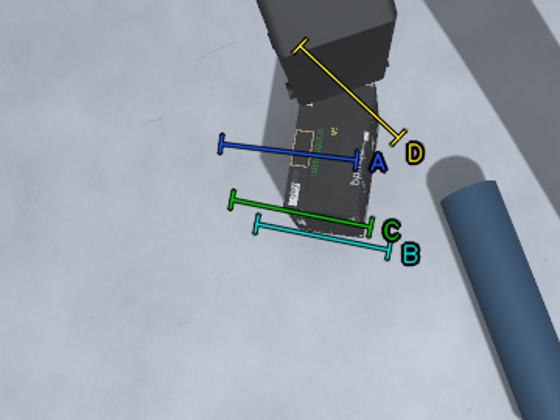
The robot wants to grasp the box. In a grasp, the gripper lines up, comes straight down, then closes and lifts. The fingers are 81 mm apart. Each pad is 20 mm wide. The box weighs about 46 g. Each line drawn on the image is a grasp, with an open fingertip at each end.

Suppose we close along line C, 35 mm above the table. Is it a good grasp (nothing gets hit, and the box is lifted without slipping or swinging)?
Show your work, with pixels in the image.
Open fingertips: [232, 199] and [370, 227]
Way in: clear.
The fingers overlap it by 26 mm from their tips.
Width at the pads: 40 mm
Once gripped, the pads press on it head-on.
Weight: about 46 g
Center of mass: [335, 161], 34 mm horizontally from the middle of where it's gripped
The pads can hold that.
Answer: Yes.
